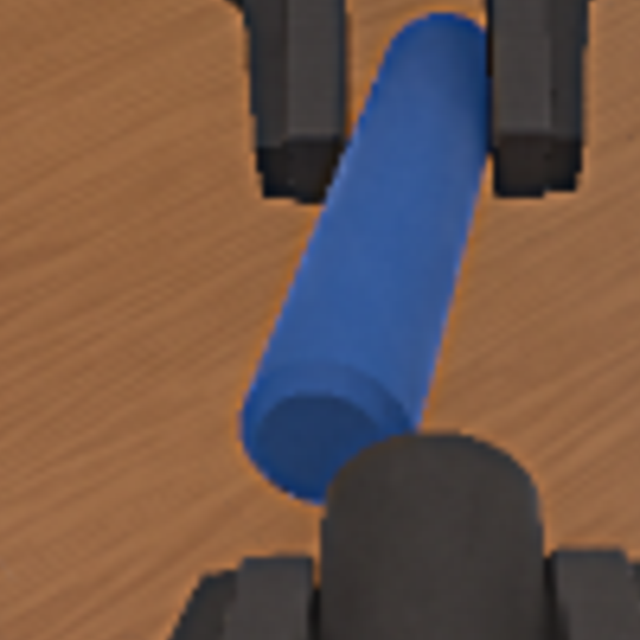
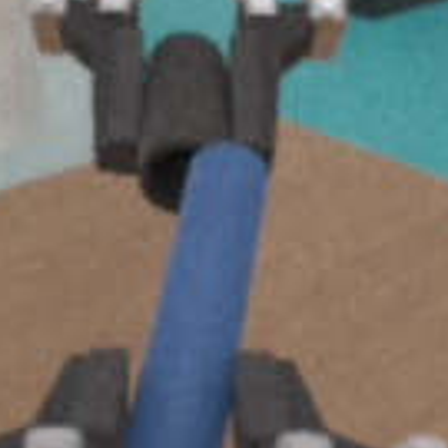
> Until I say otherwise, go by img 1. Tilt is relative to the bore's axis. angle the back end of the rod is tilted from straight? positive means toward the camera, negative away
-4°

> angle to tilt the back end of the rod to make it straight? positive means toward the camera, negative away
+4°

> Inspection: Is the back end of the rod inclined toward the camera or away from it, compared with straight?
The back end is inclined 4° away from the camera.

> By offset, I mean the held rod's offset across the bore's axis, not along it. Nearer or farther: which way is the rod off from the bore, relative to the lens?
Nearer

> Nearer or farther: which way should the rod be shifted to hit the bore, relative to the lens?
Farther

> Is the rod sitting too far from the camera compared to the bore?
No

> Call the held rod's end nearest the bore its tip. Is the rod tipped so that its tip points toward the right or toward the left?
Its tip points toward the left.

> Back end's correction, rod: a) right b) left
b

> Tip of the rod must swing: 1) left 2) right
2

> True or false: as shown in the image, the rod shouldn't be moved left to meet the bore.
True
